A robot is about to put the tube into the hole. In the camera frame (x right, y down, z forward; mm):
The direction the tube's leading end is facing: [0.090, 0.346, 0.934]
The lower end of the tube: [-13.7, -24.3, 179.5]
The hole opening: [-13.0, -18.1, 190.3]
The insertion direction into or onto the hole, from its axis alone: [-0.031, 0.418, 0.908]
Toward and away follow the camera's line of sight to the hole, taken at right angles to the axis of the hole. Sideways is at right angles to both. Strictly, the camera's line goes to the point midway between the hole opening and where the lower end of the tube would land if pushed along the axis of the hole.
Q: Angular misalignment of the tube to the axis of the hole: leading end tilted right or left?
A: Right
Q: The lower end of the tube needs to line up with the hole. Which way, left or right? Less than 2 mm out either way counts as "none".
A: none
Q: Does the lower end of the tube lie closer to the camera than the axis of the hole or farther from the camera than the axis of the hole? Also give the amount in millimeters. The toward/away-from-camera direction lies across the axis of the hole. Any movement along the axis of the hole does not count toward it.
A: 1.2 mm farther
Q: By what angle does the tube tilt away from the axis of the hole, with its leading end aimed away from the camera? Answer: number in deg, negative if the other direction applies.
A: 4
